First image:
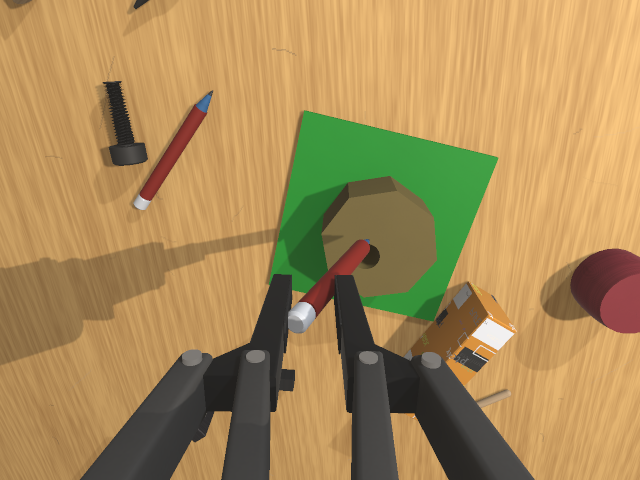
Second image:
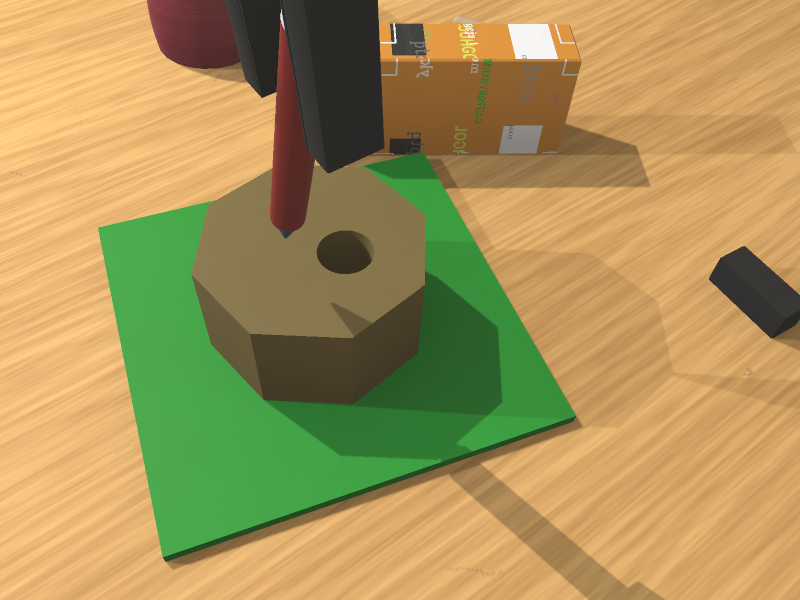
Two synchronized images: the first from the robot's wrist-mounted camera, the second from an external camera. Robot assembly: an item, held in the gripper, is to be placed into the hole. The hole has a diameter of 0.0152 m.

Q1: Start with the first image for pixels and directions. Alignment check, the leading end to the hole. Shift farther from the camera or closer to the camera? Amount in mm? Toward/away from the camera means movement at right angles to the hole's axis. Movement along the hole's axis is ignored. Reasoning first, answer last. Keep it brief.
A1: The first image: leading end at x=368, y=239, hole at x=365, y=256
The second image: leading end at x=285, y=237, hole at x=345, y=251
Let g be the gap along the axis, d the offset away from the first image's camera, and s the offset to the right in the first image
s ≈ 2.7 mm
In the first image it looks -8.2 mm out along the axis: 0.42 g + 0.91 d - 0.01 s = -8.2
In the second image it looks 3.8 mm out along the axis: 0.65 g + 0.49 d + 0.58 s = 3.8
Solving: g = 15.7 mm, d = -16.2 mm
=> 16.2 mm farther
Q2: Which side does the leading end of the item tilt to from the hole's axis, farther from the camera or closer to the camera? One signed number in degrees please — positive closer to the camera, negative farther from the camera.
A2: -6
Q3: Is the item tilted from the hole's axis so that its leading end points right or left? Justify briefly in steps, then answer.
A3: Leading end at x=368, y=239
50 mm back along its center line: x=333, y=279
If it were straight, that would be at x=377, y=289
The difference has a component of 41.3 px left
At about 2.59 px/mm, that's 41.3 / 2.59 = 15.9 mm
Its back end leans asin(15.9 / 50) = 19° that way, so its leading end points right
=> Right
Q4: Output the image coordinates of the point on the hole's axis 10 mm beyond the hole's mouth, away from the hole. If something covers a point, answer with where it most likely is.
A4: x=367, y=264
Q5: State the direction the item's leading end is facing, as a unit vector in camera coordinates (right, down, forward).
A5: [0.38, -0.31, 0.87]
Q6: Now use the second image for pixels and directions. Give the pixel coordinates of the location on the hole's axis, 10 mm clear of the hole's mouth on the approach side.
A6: x=344, y=225
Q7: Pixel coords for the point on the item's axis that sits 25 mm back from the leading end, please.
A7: x=290, y=189
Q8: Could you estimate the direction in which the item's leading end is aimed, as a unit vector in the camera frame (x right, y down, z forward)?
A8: [-0.18, 0.32, 0.93]
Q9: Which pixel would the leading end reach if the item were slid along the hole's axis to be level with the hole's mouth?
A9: x=290, y=278
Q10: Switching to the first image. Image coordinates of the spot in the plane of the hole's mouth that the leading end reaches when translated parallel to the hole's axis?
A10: x=366, y=228
